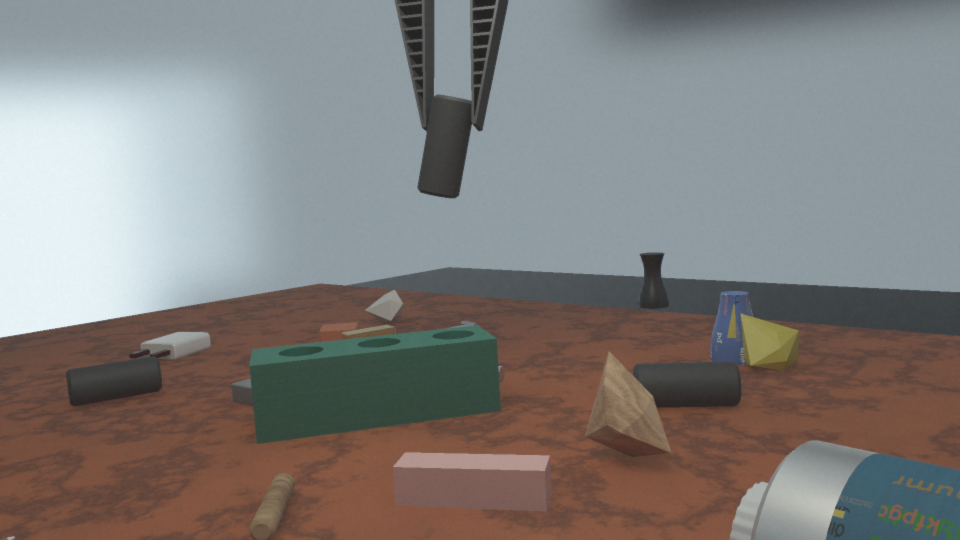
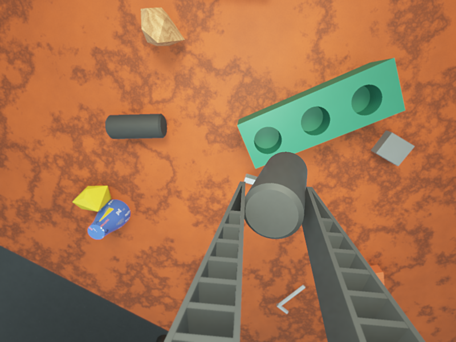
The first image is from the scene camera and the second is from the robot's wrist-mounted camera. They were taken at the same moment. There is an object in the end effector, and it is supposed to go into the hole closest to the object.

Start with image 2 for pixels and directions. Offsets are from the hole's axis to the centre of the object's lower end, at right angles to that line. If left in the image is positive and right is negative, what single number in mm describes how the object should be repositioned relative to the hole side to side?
+4.5 mm

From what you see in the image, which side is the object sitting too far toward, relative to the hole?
The right

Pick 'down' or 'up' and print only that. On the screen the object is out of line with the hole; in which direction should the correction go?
up

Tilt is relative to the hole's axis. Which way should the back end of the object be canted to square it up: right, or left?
It should be canted right.

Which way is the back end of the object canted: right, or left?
It's canted left.

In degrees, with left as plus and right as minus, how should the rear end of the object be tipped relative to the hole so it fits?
-14.0°
